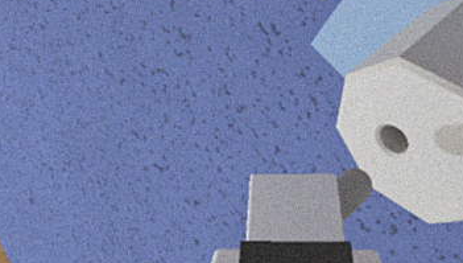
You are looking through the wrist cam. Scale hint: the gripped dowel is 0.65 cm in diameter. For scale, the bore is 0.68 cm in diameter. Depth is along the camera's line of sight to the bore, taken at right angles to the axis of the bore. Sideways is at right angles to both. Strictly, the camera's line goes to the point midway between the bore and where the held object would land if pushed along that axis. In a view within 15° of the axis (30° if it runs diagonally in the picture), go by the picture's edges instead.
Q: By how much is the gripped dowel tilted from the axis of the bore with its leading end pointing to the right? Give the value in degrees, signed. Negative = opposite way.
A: +3

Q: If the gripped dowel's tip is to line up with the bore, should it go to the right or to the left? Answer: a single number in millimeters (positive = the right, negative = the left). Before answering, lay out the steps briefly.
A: Leading end at [364, 177], bore at [392, 141]
Gap along the axis ≈ 13.2 mm
Pushed straight in, it lands at [397, 143]
Its miss has a component of 5.4 px to the right
Scale that way ≈ 5.07 px/mm
Offset = 5.4 / 5.07 = 1.1 mm
=> -1.1

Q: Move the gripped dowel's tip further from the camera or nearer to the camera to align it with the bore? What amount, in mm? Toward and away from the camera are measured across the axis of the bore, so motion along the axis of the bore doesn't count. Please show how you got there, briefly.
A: Leading end at [364, 177], bore at [392, 141]
Gap along the axis ≈ 13.2 mm
Pushed straight in, it lands at [397, 143]
Its miss has a component of 2.3 px nearer to the camera
Scale that way ≈ 3.35 px/mm
Offset = 2.3 / 3.35 = 0.7 mm
=> 0.7 mm further
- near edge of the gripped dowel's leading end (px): [368, 173]
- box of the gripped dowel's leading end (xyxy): [358, 170, 371, 184]
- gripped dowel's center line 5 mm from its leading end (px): [350, 190]
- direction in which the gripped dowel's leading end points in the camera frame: [0.70, -0.27, 0.67]
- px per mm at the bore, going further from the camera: 3.3
